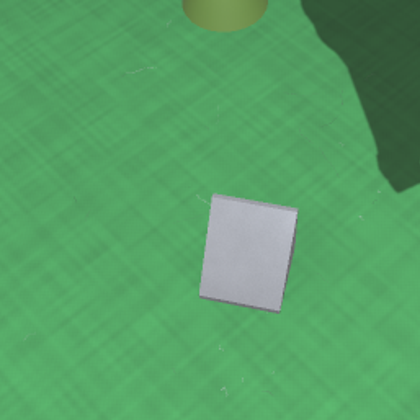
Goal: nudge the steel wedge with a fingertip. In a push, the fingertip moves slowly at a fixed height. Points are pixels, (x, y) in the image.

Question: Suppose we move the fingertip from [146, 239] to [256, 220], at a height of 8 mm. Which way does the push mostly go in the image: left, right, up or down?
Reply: right

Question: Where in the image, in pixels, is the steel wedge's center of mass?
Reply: [249, 251]

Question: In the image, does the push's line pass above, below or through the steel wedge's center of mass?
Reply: Above it

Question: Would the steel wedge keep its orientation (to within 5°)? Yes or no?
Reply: No
